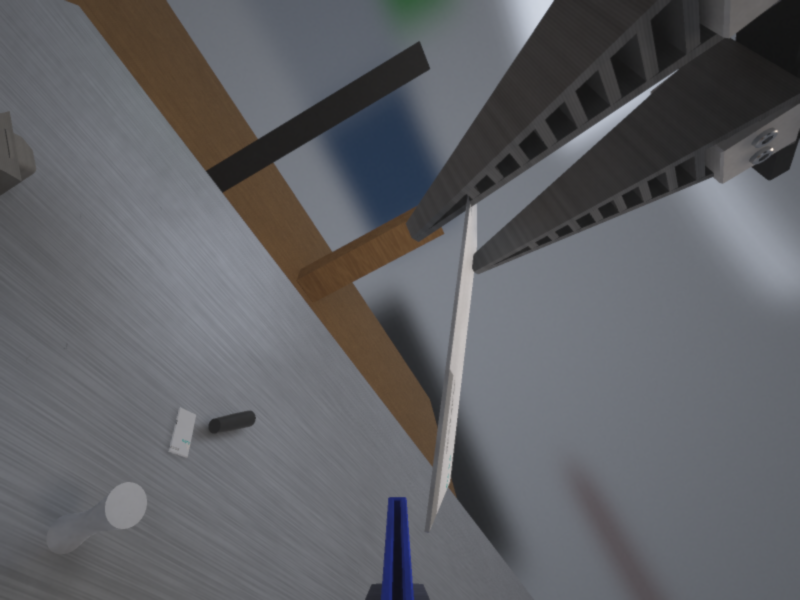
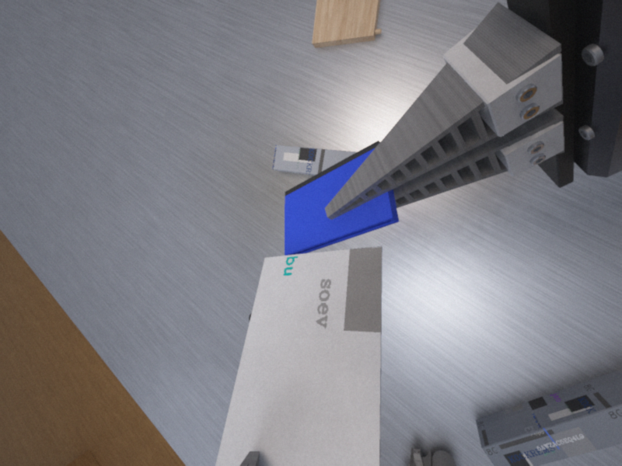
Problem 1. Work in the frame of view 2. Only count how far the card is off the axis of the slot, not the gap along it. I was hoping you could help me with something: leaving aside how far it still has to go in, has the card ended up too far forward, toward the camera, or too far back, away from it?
forward
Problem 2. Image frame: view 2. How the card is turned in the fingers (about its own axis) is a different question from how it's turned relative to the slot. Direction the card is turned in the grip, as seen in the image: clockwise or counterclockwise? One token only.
counterclockwise
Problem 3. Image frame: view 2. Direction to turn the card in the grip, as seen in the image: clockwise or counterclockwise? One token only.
clockwise
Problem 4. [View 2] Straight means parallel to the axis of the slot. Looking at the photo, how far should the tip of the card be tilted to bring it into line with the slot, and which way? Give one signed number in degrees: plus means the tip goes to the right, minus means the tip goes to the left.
-9°
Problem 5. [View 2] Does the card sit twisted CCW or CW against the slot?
It sits twisted 13° CW.
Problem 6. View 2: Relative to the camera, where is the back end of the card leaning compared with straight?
Toward the camera
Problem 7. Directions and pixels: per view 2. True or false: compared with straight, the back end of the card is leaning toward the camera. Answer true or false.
true
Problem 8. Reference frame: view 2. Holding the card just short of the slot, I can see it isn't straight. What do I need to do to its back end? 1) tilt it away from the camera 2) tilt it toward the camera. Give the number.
1
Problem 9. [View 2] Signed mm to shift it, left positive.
-7.9 mm
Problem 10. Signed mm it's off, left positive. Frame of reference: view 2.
7.9 mm
